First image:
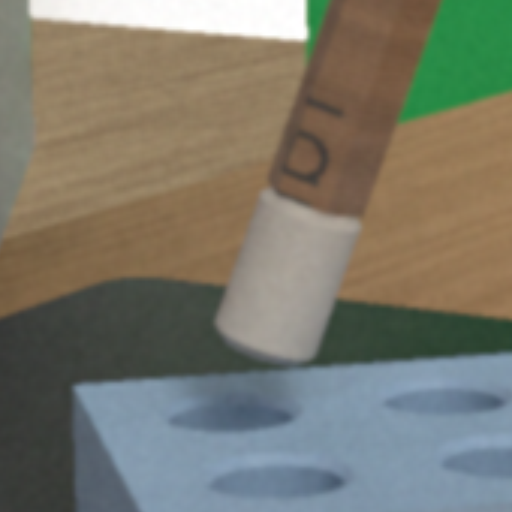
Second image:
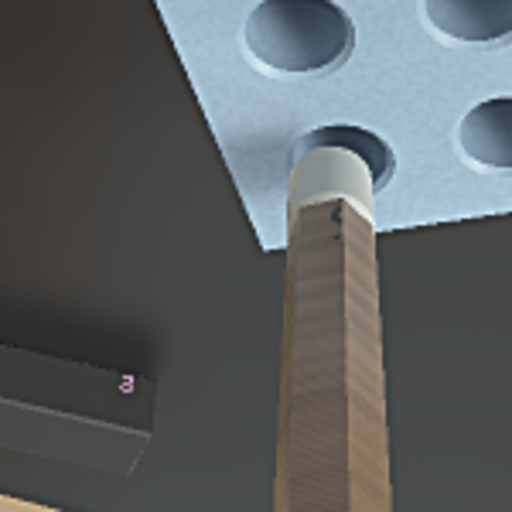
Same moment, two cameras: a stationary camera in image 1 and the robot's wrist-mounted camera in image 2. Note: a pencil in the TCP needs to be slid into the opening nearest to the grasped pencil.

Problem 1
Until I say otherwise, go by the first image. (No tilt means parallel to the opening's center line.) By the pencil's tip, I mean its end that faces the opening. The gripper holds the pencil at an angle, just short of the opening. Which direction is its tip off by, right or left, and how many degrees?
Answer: Left, 20 degrees
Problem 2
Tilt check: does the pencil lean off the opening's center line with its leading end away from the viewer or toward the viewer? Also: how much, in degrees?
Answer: 2 degrees away
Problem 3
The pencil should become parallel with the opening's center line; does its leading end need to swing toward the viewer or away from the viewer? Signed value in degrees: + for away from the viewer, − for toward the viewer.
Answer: -2
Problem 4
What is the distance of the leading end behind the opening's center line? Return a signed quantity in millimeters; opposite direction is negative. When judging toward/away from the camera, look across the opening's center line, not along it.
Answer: +0.9
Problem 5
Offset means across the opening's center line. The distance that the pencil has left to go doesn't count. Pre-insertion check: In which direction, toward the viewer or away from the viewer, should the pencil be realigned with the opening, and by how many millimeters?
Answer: Toward the viewer, 0.9 mm
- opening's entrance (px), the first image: [231, 411]
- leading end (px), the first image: [261, 348]
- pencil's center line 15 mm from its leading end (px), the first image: [319, 185]
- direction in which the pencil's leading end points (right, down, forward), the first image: [-0.34, 0.92, 0.18]
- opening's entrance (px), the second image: [340, 164]
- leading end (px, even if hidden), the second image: [330, 180]
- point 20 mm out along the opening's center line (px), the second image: [338, 297]
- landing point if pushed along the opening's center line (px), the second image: [330, 147]
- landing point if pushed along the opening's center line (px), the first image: [262, 408]
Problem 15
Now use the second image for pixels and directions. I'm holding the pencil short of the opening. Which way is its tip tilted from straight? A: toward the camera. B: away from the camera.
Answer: B
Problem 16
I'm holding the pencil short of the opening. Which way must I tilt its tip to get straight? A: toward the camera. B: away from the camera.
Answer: A
